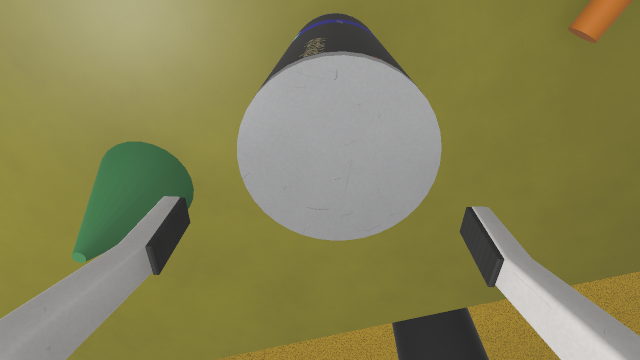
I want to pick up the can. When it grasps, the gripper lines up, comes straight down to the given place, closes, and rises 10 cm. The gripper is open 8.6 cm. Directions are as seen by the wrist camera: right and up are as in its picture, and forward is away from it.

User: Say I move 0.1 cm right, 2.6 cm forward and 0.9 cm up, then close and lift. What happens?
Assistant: It slips out as the fingers close.

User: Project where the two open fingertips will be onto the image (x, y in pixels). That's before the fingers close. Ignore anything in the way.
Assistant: [215, 181] and [436, 188]

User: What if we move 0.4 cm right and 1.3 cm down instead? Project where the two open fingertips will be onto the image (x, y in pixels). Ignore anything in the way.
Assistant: [199, 252] and [473, 262]

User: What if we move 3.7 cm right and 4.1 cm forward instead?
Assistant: [309, 201] and [508, 208]

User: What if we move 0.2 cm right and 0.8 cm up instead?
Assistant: [195, 183] and [469, 192]

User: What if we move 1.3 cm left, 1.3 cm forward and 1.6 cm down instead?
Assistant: [166, 252] and [409, 260]

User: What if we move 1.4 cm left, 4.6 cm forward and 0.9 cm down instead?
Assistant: [195, 220] and [387, 227]

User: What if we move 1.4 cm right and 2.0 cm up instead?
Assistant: [231, 147] and [506, 156]

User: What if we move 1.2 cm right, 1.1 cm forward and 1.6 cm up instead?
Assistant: [234, 161] and [482, 169]
